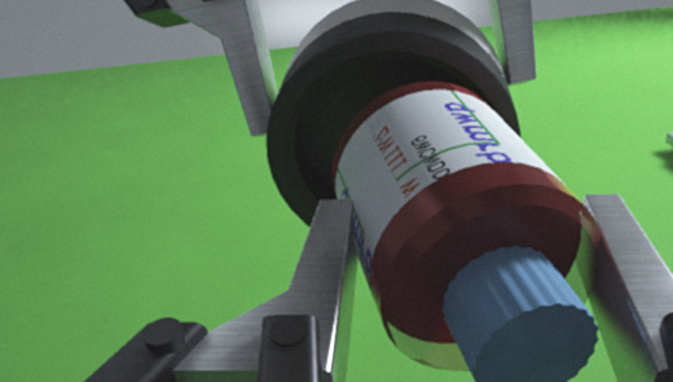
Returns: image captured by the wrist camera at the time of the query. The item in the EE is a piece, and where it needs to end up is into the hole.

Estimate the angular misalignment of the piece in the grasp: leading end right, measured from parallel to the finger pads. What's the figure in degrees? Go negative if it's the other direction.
-16

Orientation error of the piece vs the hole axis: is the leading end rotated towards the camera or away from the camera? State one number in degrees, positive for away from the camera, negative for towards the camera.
1

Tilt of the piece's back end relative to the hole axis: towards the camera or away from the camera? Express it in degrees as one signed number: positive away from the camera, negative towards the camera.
-1

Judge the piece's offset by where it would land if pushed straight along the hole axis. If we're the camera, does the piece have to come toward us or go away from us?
away from us

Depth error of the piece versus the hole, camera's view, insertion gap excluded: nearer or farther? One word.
nearer
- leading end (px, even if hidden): (416, 161)
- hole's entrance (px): (392, 157)
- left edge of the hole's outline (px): (293, 157)
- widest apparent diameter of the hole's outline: 200 px
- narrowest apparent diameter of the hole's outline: 174 px
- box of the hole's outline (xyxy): [293, 62, 493, 236]
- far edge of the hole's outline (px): (393, 237)
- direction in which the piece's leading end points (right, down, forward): [-0.23, -0.54, 0.81]
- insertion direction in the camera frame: [0.04, -0.58, 0.81]
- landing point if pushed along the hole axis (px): (416, 149)
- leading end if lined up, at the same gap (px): (392, 169)
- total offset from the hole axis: 5 mm
